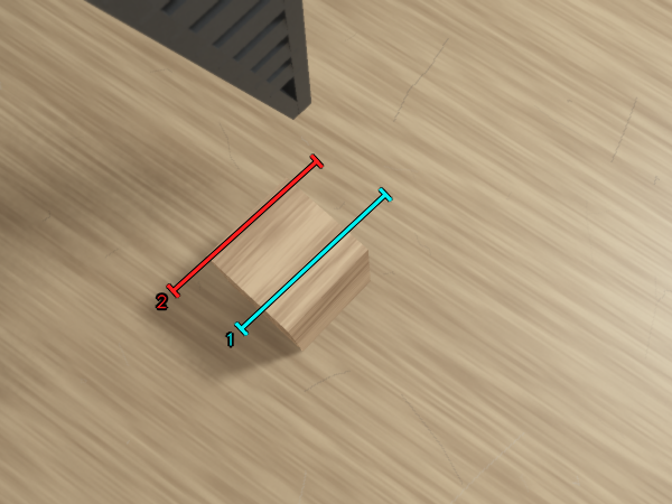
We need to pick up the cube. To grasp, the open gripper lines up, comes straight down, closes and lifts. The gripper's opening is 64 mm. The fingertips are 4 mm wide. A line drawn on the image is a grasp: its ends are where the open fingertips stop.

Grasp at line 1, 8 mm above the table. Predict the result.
It's held firmly, and lifts cleanly.
